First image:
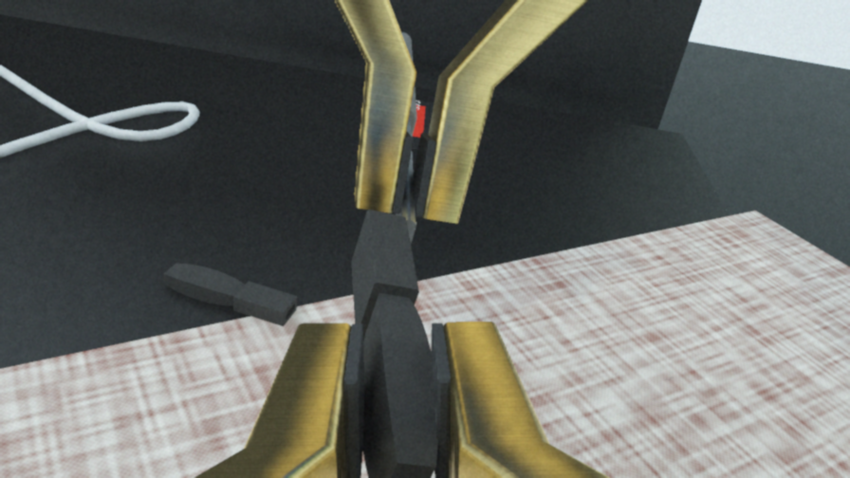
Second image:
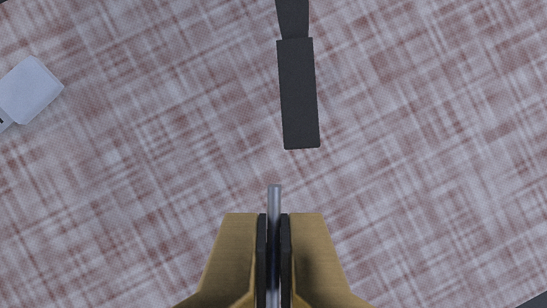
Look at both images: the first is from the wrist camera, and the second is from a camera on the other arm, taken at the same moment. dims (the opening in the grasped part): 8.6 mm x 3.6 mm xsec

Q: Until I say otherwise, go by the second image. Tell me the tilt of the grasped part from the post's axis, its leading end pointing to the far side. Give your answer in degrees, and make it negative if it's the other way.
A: -1
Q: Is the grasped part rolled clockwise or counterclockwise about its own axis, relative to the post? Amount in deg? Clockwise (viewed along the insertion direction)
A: clockwise, 3°
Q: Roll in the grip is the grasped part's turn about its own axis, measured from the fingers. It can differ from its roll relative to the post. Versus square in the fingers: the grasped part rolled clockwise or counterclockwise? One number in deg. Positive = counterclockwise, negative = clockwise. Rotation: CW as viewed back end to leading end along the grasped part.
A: -16
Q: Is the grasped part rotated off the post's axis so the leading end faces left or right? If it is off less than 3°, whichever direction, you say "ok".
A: right
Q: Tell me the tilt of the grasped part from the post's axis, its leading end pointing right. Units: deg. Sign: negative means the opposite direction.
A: 5
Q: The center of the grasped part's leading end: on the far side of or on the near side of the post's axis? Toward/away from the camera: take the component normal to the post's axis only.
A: near side
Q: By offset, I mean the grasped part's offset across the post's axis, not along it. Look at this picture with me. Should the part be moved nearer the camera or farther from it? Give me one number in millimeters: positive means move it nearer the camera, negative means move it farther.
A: -3.1 mm
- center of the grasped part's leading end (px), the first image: (378, 240)
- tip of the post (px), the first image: (405, 236)
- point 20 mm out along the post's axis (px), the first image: (407, 294)
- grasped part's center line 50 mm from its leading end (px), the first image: (402, 449)
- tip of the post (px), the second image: (274, 185)
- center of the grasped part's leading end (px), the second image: (303, 148)
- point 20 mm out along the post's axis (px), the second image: (275, 96)
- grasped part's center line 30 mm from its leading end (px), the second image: (293, 11)
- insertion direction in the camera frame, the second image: [-0.01, 1.00, 0.03]
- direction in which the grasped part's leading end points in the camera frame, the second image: [0.07, 1.00, 0.00]
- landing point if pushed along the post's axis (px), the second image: (302, 187)
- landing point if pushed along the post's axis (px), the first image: (379, 218)
